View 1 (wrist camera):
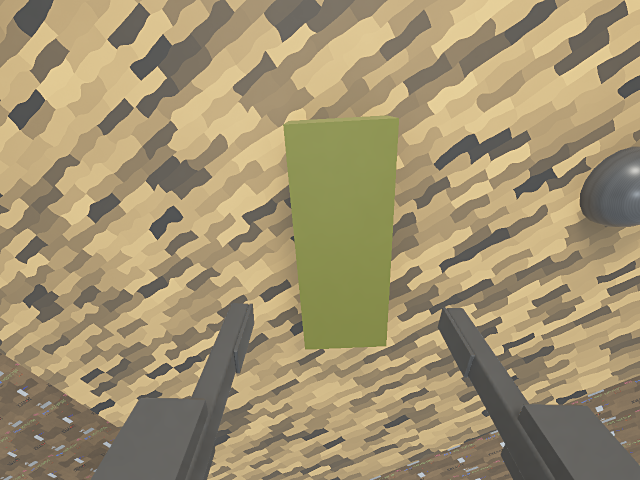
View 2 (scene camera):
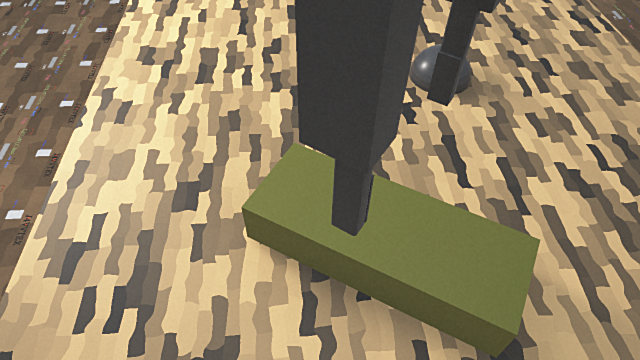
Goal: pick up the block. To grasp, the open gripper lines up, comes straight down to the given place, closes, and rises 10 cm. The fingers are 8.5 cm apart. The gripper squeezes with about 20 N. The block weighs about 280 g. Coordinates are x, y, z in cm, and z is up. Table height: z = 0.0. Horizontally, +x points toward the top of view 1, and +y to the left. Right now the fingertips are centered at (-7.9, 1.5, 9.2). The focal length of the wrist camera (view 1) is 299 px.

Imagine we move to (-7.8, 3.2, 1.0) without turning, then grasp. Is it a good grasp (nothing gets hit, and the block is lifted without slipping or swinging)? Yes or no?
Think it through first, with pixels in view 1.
Open fingertips: (251, 236) and (372, 239)
Their height above the table: 1.0 cm
Way in: a finger hits the block at (379, 246).
Answer: No

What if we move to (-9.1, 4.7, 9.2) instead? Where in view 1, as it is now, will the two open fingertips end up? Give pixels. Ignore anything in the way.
(187, 333) and (367, 337)

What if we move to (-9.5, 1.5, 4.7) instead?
(270, 286) and (408, 289)

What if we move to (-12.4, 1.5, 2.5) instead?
(277, 304) and (395, 306)

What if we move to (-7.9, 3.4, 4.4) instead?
(236, 261) and (378, 264)
